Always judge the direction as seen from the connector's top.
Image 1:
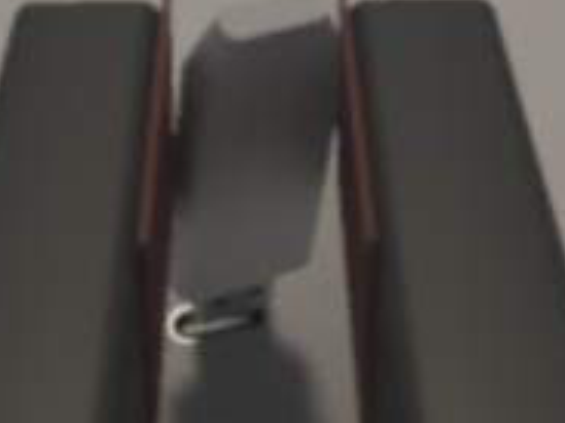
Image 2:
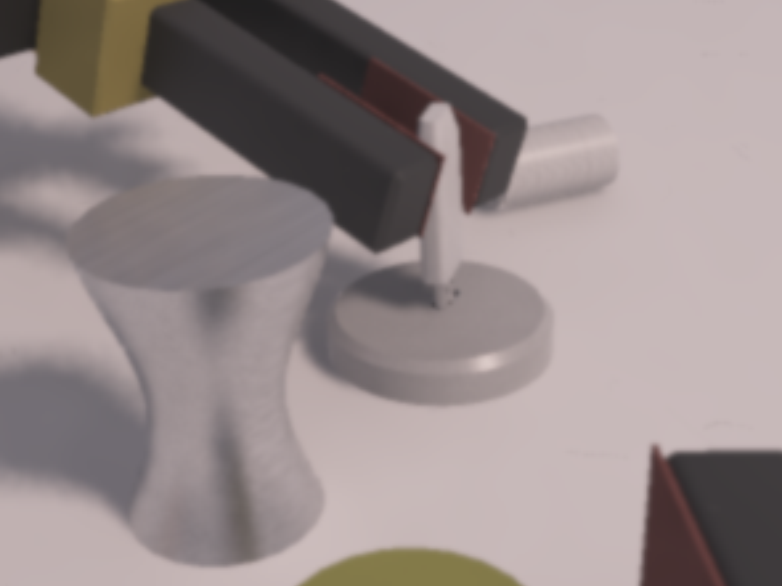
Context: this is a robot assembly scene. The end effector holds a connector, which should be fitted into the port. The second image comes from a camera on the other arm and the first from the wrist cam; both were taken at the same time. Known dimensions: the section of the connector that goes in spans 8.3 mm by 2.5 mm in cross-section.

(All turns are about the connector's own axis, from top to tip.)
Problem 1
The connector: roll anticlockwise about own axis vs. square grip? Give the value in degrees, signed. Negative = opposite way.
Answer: 22
